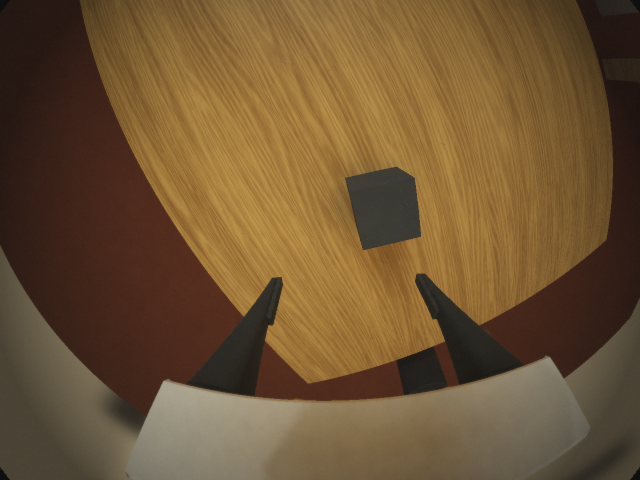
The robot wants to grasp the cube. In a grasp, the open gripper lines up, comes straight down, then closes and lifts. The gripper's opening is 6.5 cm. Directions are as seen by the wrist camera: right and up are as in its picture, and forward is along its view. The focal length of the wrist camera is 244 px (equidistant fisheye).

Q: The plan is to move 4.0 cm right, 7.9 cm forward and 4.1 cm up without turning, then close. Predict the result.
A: It's held firmly, and lifts cleanly.

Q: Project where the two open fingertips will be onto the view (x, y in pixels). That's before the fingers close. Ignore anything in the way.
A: (347, 213) and (423, 213)

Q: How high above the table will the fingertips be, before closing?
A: 4.6 cm

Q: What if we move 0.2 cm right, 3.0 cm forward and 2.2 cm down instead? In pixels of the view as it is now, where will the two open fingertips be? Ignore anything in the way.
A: (294, 307) and (399, 304)

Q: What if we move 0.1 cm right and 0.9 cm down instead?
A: (284, 299) and (415, 295)
